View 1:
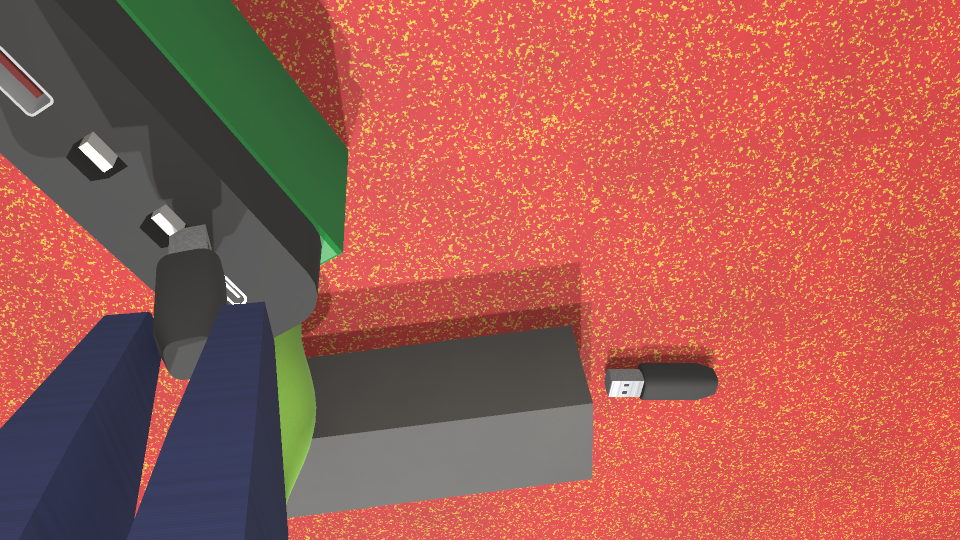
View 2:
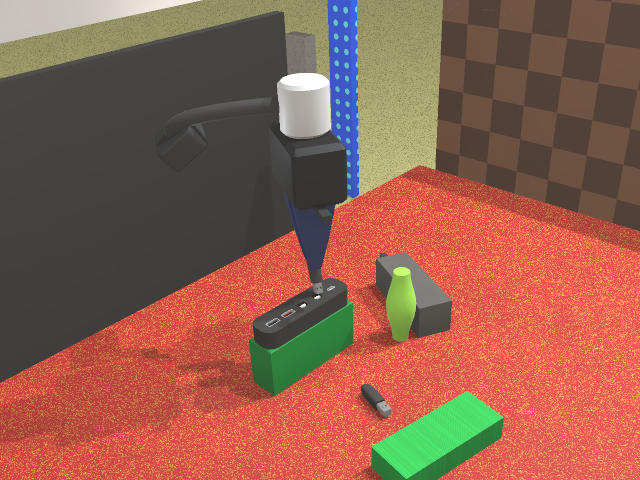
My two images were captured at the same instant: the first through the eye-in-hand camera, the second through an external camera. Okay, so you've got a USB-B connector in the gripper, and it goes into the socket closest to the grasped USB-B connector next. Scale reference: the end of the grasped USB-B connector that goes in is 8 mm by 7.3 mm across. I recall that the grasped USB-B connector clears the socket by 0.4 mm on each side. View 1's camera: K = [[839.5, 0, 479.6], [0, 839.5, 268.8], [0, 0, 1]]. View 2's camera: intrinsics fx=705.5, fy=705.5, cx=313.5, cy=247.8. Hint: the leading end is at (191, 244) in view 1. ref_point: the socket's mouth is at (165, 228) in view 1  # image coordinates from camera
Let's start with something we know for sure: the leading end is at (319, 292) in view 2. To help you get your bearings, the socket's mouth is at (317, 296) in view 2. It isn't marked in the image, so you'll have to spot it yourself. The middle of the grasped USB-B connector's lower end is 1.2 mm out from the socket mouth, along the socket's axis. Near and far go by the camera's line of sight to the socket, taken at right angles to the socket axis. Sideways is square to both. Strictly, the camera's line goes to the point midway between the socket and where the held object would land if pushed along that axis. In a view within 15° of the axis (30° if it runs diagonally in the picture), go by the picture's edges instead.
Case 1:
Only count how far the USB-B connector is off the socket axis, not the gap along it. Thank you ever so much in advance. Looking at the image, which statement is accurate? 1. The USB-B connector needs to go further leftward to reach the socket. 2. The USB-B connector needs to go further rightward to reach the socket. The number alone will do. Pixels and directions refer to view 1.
1

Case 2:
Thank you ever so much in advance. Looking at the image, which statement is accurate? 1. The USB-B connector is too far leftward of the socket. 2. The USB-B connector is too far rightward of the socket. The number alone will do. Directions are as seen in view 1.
2

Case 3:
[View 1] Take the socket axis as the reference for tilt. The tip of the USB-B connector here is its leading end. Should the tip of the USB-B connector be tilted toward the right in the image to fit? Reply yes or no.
yes

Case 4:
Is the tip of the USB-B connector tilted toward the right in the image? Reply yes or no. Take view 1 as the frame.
no

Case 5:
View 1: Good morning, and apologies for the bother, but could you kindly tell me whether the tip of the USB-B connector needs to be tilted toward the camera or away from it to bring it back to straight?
Toward

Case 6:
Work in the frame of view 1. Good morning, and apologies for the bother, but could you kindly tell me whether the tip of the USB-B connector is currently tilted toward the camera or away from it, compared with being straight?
Away

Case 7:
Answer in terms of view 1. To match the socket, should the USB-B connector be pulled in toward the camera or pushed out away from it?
Pulled in

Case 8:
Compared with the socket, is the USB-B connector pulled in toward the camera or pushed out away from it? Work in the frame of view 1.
Pushed out

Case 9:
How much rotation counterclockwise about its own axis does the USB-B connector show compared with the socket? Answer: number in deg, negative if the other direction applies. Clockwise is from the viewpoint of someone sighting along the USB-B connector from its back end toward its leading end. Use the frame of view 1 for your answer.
-28

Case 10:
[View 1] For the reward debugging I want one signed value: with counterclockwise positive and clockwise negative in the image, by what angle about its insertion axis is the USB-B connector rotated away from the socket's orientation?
-28°
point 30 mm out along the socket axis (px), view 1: (131, 327)
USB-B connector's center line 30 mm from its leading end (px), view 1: (192, 326)
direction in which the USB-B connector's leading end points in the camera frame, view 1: [-0.29, -0.50, 0.82]
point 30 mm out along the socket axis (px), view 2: (315, 269)
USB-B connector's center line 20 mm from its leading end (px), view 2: (315, 273)
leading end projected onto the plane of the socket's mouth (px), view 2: (319, 293)
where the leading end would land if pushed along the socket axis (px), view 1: (192, 240)
